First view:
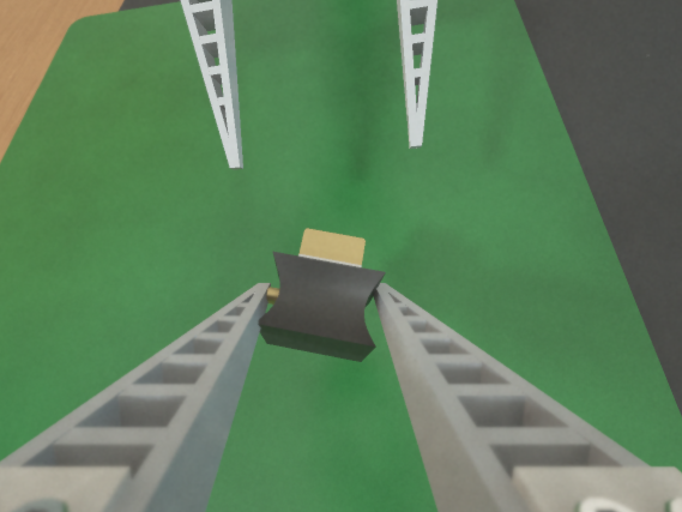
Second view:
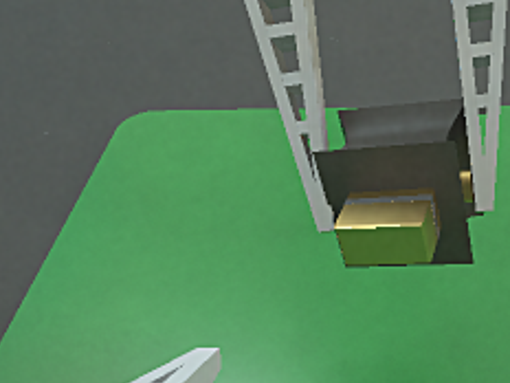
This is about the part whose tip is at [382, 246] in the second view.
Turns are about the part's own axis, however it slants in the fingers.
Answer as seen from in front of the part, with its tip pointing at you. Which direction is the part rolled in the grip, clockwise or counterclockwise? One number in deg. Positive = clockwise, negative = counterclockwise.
-1
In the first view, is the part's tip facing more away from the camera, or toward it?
Away
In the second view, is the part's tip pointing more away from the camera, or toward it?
Toward
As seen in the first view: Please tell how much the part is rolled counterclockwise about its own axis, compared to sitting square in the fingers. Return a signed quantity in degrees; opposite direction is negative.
-1
